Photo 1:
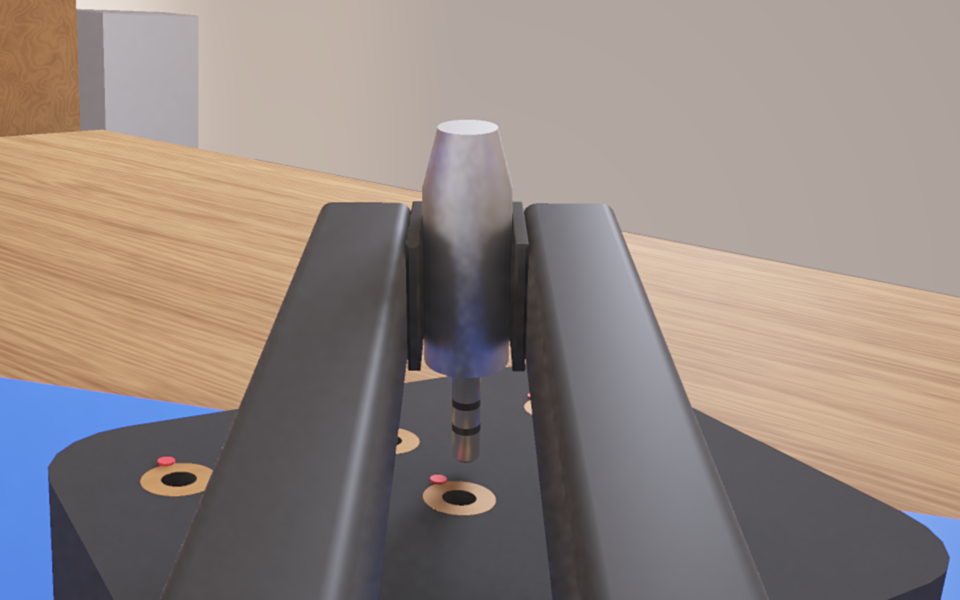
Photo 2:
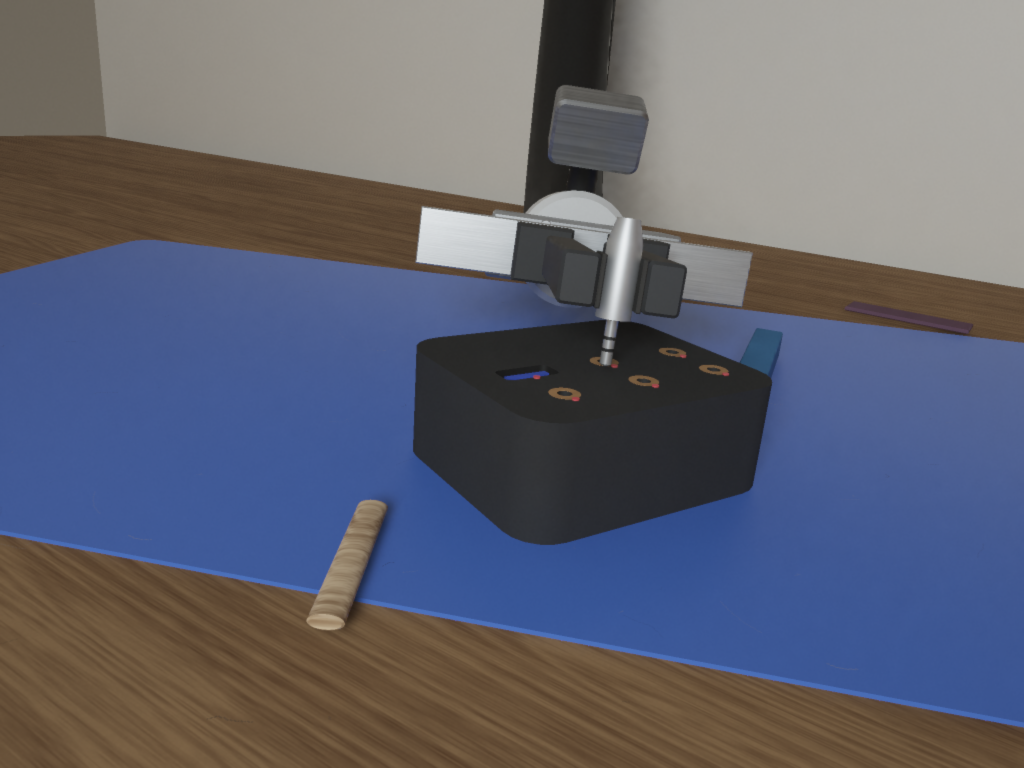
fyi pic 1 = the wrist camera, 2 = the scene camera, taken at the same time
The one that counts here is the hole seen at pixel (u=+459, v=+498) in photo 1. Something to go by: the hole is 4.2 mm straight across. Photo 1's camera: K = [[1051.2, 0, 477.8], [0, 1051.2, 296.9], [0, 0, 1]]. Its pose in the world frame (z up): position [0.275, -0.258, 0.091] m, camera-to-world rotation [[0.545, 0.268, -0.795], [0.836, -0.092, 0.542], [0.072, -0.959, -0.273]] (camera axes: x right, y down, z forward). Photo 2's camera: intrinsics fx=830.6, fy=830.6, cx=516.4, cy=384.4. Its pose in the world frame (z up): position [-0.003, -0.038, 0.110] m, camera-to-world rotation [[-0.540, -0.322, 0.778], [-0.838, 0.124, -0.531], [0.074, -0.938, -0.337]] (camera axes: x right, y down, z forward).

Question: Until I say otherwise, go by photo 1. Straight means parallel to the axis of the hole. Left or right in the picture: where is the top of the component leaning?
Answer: Left

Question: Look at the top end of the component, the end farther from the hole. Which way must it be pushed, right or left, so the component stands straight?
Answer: Right

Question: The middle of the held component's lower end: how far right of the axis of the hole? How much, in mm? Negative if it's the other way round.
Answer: 0.5

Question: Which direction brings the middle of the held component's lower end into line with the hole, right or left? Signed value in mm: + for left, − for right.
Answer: 0.5

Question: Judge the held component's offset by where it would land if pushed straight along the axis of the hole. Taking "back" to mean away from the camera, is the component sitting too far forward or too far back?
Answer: too far back

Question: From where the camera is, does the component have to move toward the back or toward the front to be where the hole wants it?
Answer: front

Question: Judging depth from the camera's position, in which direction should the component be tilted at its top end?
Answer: Away from the camera's position

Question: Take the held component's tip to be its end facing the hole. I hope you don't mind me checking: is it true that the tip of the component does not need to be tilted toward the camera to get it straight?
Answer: No
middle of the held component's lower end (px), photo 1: (466, 457)
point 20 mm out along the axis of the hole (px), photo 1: (471, 339)
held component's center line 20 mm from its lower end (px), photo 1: (466, 313)
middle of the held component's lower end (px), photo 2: (605, 365)
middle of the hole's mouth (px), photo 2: (604, 361)
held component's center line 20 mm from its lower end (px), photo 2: (616, 297)
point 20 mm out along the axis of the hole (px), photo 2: (611, 297)
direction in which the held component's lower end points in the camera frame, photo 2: [-0.14, 0.97, 0.22]
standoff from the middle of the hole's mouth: 1.5 mm
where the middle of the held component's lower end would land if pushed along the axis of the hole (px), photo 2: (604, 370)
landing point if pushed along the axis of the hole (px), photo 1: (465, 468)

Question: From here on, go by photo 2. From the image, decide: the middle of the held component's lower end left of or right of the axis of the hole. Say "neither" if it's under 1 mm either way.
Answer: neither
